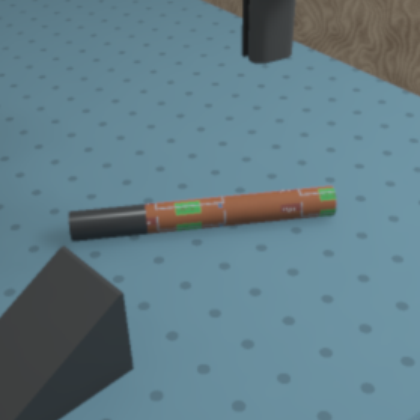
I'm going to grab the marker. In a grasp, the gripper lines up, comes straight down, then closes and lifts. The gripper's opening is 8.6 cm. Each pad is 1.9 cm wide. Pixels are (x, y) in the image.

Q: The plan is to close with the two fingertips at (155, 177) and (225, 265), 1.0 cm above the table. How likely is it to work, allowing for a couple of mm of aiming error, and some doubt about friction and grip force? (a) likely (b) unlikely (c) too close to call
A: c
